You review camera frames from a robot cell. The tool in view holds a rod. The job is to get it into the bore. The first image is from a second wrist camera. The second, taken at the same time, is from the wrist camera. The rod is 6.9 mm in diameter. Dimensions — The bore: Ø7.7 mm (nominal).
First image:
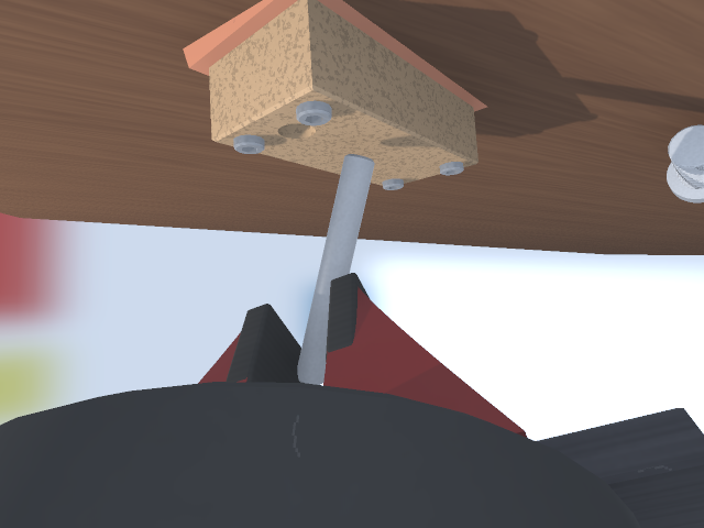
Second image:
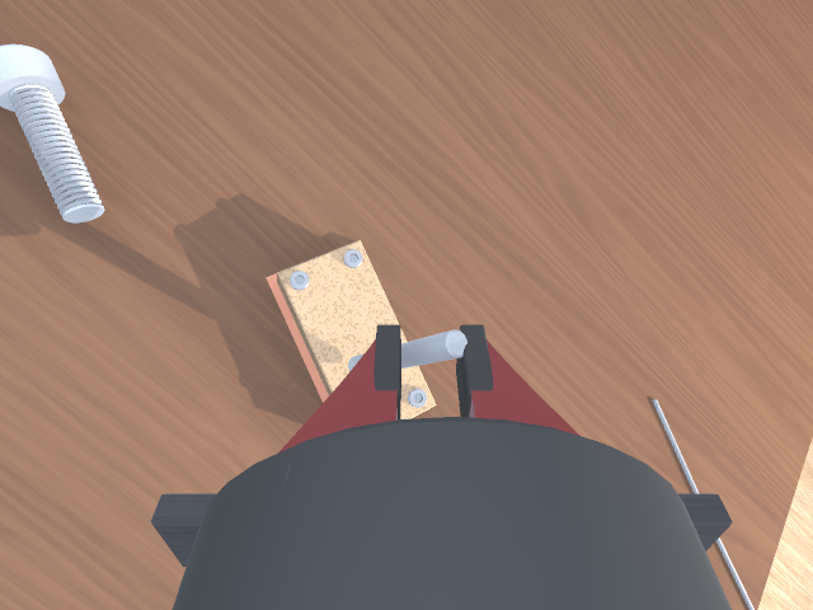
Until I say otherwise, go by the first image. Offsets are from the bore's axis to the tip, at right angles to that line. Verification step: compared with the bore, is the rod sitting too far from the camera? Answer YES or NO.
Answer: YES
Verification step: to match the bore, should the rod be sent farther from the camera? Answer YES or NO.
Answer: NO
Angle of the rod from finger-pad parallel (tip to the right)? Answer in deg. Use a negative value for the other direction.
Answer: 33
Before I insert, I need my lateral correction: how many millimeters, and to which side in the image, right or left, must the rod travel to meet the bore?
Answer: 13.2 mm, left
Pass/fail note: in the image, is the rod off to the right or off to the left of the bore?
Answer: Off to the right
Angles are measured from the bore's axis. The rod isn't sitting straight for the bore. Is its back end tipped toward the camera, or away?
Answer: Away
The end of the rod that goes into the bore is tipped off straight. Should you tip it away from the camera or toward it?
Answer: away
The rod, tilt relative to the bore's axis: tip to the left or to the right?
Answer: right
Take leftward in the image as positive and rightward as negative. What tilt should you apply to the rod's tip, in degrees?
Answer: 16°
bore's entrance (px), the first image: [296, 131]
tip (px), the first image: [360, 157]
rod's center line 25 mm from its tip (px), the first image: [335, 266]
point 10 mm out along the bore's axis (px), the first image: [299, 179]
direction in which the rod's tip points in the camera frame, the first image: [0.22, -0.97, -0.09]
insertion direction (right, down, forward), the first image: [-0.06, -0.99, 0.08]
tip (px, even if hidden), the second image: [356, 366]
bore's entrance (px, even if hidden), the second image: [385, 399]
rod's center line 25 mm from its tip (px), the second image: [397, 357]
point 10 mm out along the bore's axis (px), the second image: [391, 400]
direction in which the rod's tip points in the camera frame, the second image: [-0.55, 0.21, 0.81]
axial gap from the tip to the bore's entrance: 3.7 mm
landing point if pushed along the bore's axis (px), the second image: [354, 366]
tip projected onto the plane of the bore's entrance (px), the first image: [359, 141]
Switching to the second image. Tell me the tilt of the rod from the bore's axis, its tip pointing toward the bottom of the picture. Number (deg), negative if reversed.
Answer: 5
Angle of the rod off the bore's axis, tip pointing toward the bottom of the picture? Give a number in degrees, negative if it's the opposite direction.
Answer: 5
